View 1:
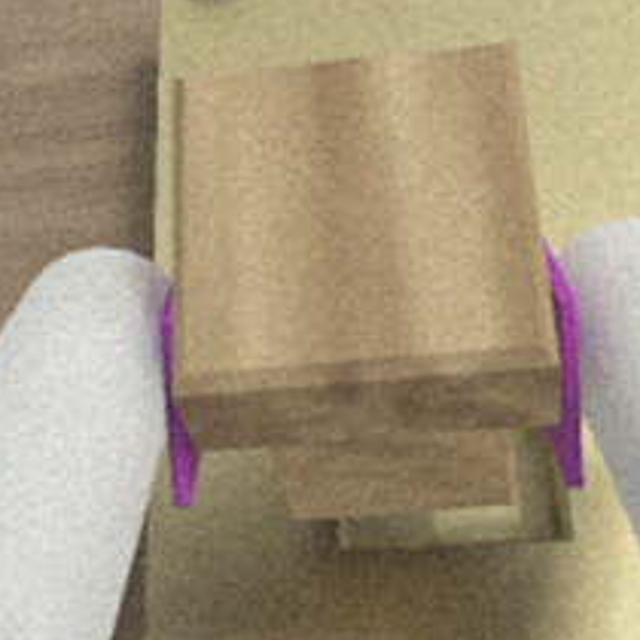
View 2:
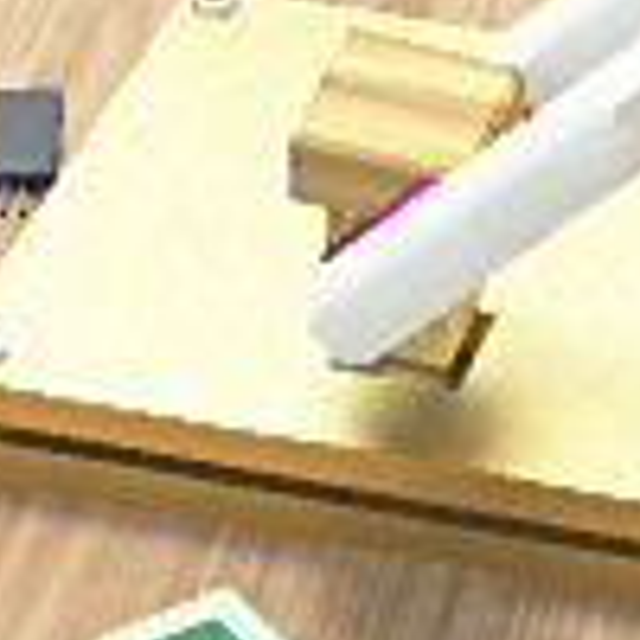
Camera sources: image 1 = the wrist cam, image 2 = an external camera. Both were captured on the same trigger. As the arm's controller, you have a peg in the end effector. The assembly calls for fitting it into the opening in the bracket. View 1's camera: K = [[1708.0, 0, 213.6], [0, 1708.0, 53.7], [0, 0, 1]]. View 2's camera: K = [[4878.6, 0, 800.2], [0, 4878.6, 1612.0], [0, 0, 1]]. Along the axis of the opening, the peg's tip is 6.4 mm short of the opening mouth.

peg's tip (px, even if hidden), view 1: (396, 414)
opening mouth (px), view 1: (446, 438)
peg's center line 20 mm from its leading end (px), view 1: (372, 306)
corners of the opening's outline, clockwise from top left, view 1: (338, 350), (538, 343), (564, 533), (348, 539)
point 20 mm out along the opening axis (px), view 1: (455, 314)
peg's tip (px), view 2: (405, 317)
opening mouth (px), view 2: (411, 339)
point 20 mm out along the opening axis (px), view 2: (404, 207)
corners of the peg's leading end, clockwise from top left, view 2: (368, 266), (479, 294), (443, 369), (331, 340)
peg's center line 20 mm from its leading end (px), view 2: (407, 195)
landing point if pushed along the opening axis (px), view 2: (407, 359)
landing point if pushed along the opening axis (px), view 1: (396, 450)

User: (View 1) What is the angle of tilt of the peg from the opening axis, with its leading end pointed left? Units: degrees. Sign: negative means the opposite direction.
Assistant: -5

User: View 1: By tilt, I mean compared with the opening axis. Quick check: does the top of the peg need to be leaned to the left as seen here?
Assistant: No.

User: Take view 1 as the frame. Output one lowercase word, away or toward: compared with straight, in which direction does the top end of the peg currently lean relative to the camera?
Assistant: toward

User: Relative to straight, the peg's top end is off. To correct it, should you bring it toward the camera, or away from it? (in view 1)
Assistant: away

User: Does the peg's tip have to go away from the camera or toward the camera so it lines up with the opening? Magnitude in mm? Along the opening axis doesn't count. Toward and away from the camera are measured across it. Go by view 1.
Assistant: 1 mm away
